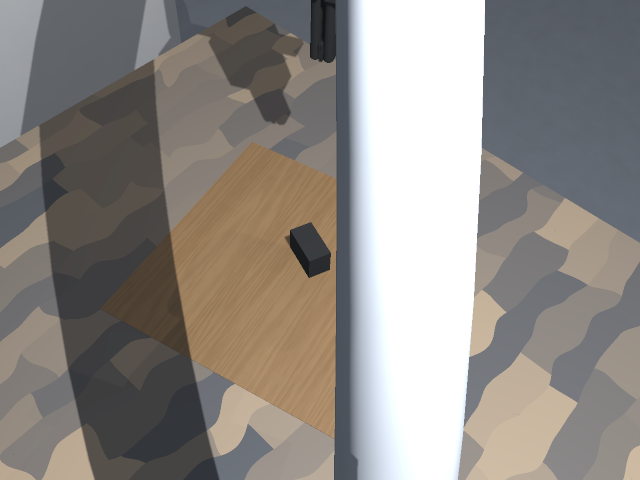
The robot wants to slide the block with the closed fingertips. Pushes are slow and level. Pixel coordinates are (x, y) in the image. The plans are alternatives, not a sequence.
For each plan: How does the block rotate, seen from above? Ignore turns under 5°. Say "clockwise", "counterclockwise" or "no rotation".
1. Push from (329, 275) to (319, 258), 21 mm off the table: no rotation
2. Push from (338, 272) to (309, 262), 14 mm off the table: clockwise
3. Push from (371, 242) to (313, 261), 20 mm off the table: clockwise
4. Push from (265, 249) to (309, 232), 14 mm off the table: clockwise
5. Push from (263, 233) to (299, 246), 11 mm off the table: clockwise
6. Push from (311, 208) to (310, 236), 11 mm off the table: no rotation
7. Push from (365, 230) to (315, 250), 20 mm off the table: clockwise
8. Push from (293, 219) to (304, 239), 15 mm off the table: no rotation
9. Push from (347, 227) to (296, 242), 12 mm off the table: counterclockwise
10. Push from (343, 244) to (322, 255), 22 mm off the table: clockwise
